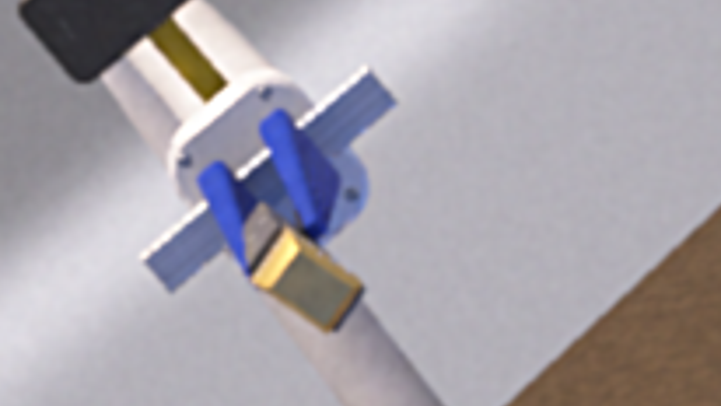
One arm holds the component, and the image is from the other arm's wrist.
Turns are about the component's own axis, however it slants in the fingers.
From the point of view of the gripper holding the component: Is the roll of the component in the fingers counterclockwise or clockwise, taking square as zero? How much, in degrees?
clockwise, 15°
